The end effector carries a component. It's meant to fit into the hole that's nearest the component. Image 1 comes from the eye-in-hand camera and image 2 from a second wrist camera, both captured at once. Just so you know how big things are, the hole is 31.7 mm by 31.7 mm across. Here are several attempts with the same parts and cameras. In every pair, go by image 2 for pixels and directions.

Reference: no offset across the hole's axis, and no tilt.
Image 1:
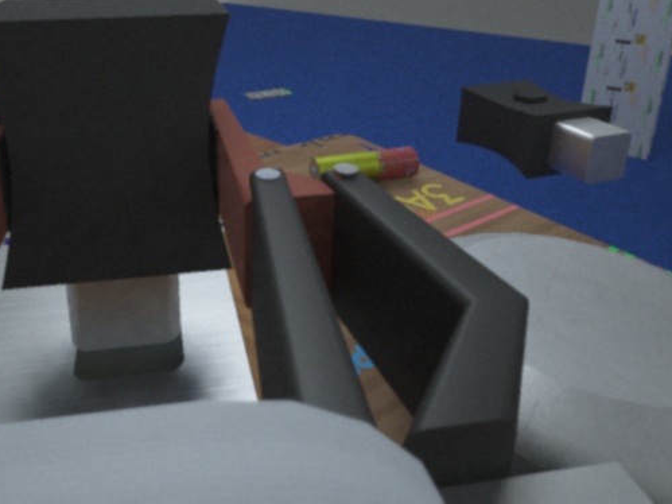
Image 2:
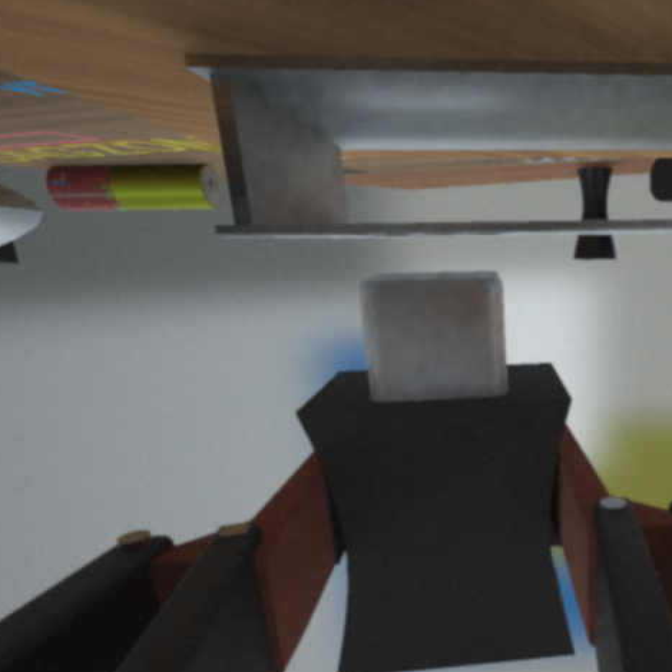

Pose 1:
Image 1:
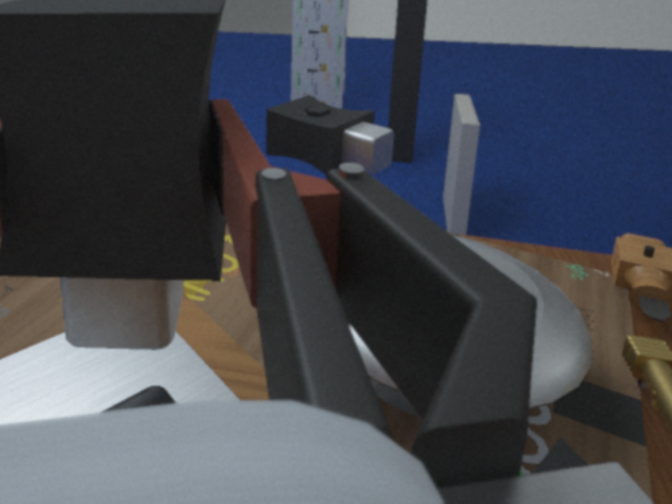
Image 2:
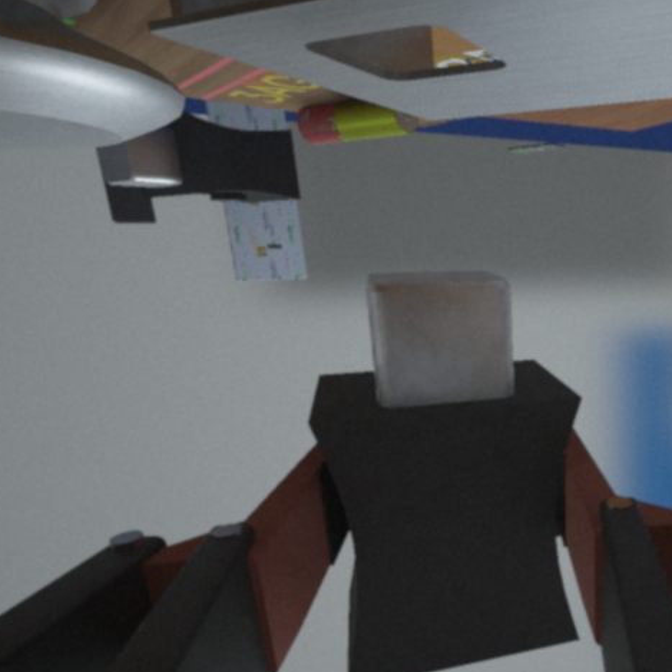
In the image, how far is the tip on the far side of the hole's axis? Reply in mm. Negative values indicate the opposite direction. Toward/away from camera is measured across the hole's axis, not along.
1.6
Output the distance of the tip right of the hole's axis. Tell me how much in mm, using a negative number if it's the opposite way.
1.1
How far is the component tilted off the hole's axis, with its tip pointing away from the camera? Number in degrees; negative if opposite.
-2

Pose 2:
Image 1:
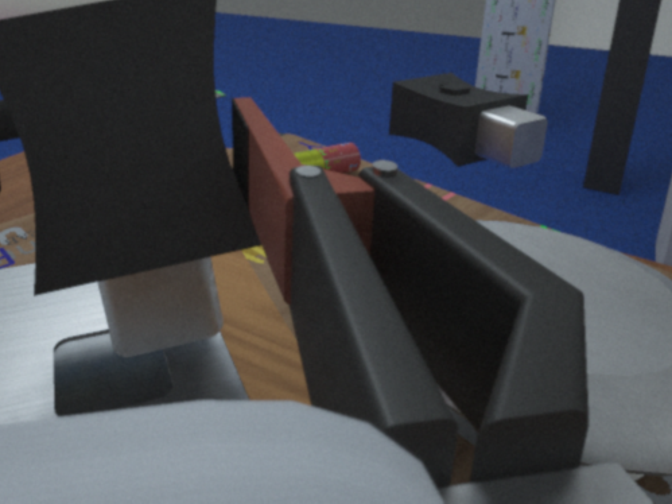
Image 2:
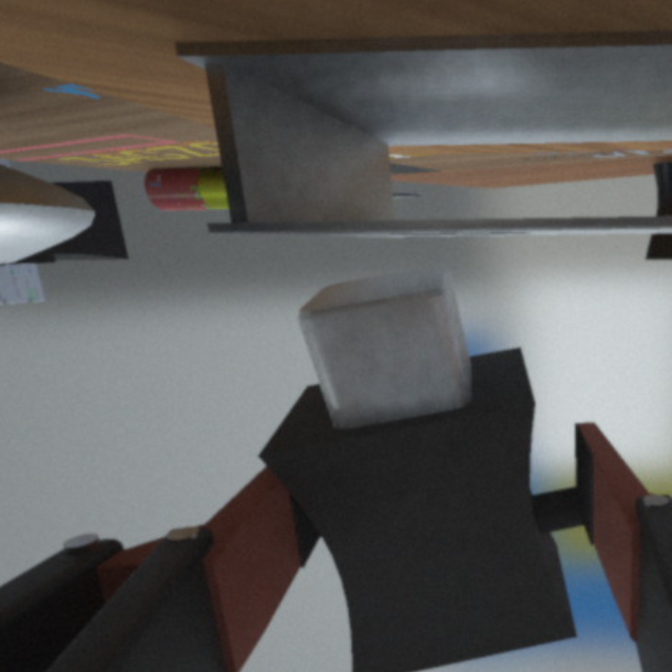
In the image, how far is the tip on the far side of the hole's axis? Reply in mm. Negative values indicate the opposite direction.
6.4
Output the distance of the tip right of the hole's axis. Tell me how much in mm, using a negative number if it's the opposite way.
-16.7
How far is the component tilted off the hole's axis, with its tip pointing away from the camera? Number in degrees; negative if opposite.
-6
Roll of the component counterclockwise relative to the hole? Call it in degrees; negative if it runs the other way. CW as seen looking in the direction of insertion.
-9

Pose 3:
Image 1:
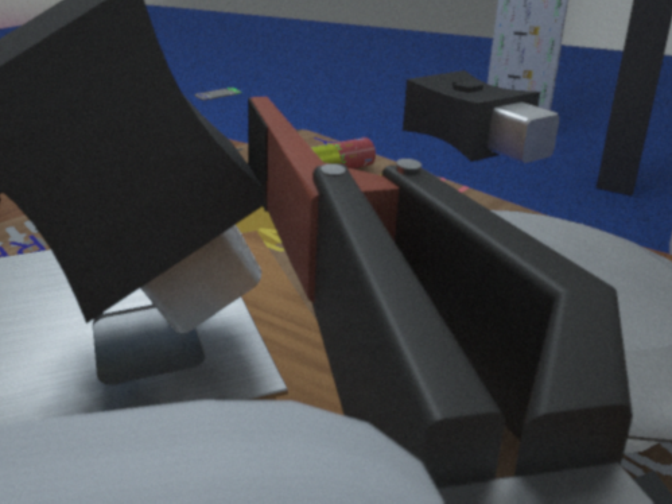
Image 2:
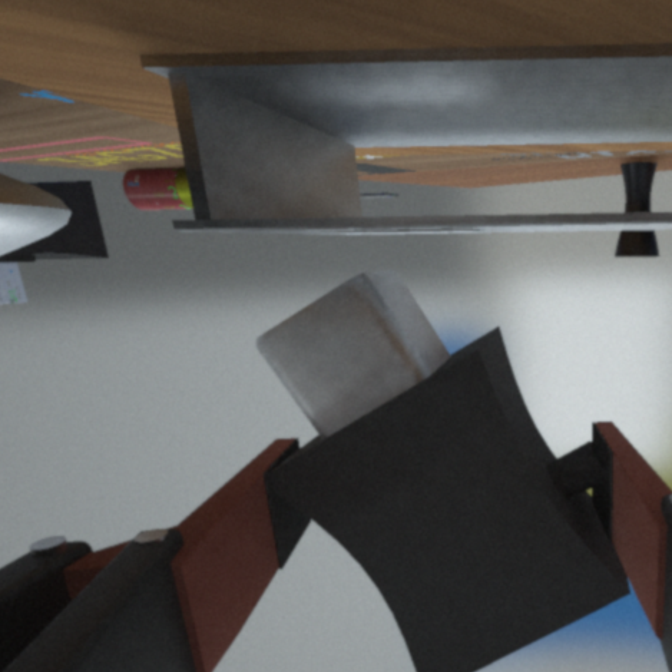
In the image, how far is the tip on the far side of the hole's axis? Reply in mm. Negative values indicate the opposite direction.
7.8
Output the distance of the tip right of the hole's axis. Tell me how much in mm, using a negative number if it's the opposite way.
-19.6
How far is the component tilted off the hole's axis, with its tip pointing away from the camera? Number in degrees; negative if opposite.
11
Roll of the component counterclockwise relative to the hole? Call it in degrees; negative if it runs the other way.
-1
